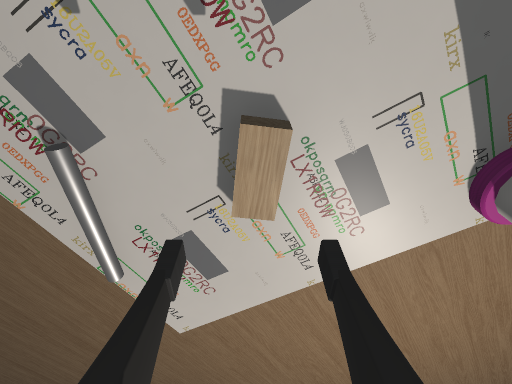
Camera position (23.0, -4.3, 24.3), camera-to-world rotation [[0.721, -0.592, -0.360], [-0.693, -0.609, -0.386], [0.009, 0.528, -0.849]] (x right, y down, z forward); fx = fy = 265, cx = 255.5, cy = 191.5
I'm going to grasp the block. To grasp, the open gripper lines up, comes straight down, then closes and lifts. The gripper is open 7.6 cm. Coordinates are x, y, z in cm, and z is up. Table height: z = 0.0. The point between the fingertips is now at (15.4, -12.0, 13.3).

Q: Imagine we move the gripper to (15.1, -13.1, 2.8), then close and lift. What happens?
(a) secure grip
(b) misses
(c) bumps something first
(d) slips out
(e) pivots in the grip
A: b
